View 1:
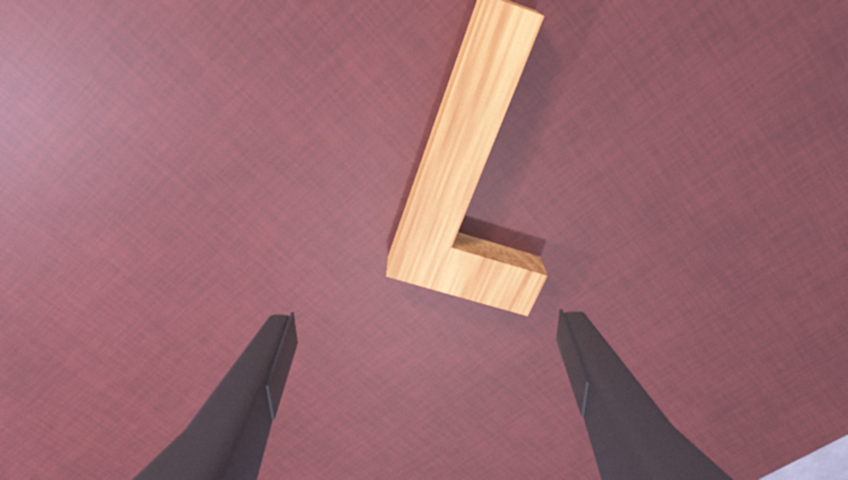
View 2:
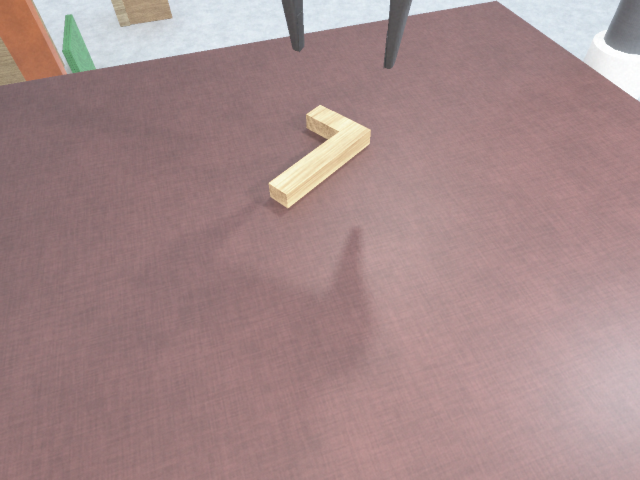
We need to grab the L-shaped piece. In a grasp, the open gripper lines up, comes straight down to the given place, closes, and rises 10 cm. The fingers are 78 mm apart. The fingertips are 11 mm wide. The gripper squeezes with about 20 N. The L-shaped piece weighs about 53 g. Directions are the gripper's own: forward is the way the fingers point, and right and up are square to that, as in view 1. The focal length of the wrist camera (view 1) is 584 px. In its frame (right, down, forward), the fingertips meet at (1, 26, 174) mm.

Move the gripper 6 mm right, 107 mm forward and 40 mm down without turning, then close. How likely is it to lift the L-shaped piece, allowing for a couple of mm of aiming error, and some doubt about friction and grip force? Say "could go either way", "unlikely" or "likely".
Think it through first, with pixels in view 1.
Open fingertips: (359, 264) and (517, 262)
Their height above the table: 14 mm
Way in: a finger hits the L-shaped piece at (518, 276).
Answer: unlikely
